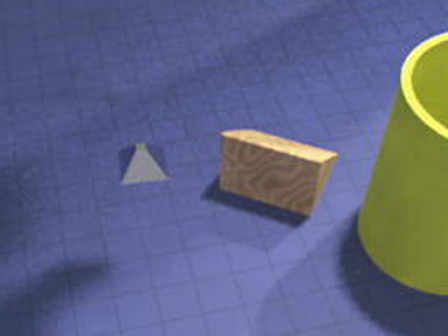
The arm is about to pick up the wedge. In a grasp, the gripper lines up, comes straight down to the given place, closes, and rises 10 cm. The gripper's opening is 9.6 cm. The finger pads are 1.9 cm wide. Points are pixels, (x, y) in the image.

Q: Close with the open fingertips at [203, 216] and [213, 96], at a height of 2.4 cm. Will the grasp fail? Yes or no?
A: Yes
